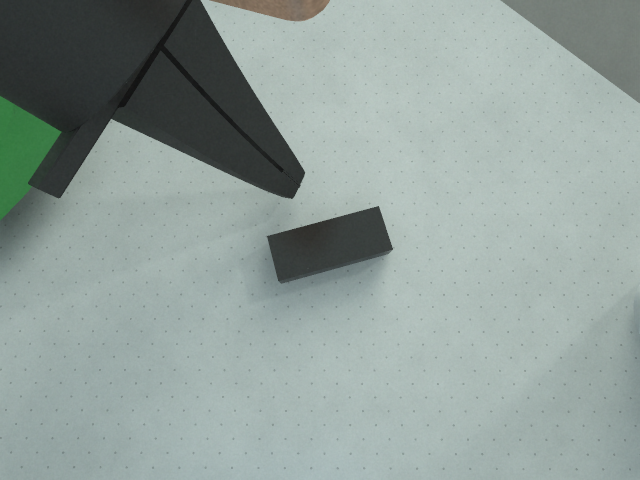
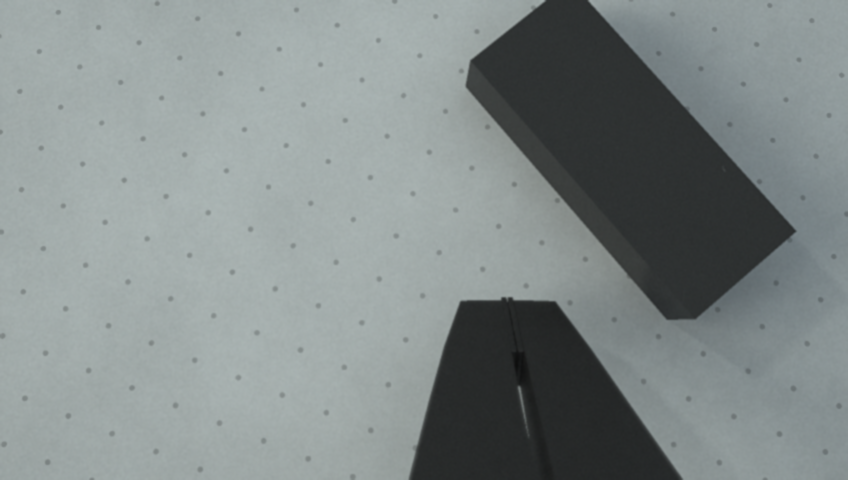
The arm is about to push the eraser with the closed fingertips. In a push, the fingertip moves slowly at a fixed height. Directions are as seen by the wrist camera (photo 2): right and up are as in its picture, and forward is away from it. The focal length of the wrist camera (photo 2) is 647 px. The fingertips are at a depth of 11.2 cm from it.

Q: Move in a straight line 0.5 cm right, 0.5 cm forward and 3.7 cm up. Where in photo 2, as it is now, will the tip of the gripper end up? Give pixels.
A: [531, 104]

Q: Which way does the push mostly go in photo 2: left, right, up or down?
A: up

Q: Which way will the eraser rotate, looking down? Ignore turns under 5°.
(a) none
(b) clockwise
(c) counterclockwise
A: b
